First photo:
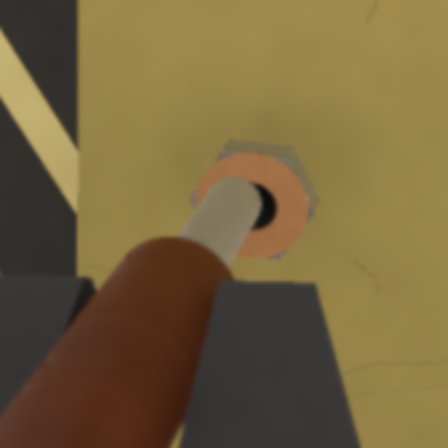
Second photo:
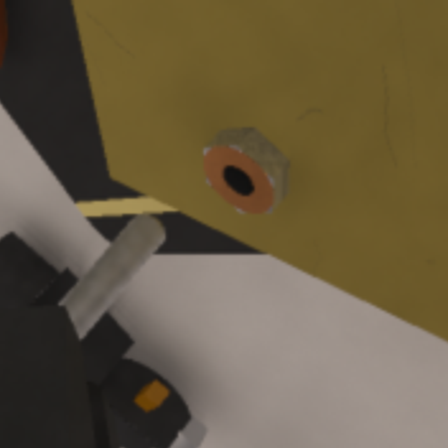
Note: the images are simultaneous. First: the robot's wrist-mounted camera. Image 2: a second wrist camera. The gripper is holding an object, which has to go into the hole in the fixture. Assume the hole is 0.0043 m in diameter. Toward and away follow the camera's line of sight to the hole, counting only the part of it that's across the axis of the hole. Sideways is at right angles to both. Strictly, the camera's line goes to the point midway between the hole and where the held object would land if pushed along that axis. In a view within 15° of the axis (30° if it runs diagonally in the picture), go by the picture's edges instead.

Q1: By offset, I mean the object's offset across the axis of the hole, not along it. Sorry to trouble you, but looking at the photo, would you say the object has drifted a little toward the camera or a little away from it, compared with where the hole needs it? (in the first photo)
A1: toward

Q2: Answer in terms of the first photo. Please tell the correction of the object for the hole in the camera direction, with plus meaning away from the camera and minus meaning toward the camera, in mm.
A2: +4 mm

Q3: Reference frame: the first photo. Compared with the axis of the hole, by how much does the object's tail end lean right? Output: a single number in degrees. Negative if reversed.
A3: -1

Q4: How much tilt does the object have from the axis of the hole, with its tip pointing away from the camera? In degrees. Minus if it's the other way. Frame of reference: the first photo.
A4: -1
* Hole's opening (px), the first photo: x=252, y=206
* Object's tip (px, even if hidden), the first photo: x=235, y=199
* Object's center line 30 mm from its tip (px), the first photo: x=120, y=384
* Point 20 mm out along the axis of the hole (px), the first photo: x=204, y=300
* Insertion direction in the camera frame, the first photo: [0.01, -0.38, 0.93]
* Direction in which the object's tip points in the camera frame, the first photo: [0.04, -0.38, 0.92]
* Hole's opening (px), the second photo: x=238, y=180
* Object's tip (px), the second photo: x=153, y=224
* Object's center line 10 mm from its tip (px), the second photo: x=97, y=289
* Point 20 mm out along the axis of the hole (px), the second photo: x=131, y=304
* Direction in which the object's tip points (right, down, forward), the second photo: [0.53, -0.73, 0.42]
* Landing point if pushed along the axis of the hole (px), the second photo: x=207, y=164
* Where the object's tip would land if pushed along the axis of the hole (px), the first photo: x=258, y=159
